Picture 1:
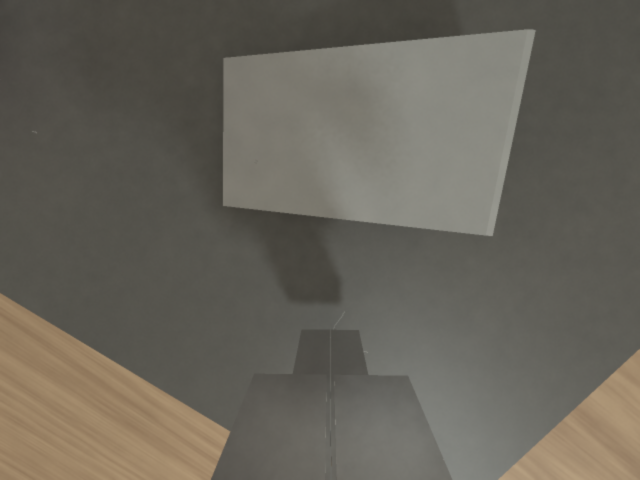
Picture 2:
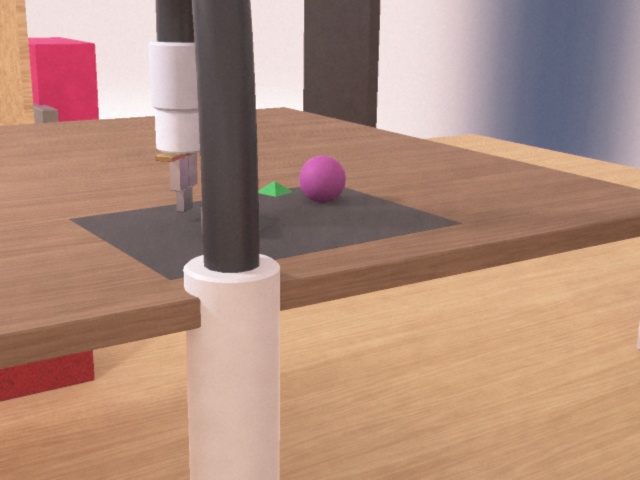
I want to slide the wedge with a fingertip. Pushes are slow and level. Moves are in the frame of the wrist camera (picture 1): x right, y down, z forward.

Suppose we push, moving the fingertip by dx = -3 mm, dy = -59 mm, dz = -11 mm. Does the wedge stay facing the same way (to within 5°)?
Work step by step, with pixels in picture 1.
The push goes from [330, 338] to [323, 187].
In picture 1, it goes mostly up.
The center of mass is at [378, 143].
The push's line passes left of the center of mass.
Pushing up, left of the center of mass, turns it clockwise.
Answer: No

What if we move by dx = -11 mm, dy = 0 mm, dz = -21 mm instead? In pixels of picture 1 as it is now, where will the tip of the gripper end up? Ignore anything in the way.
[299, 362]

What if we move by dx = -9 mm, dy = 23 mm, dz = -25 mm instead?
[304, 443]

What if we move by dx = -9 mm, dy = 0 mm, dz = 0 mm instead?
[307, 338]

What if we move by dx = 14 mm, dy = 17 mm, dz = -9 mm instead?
[369, 394]
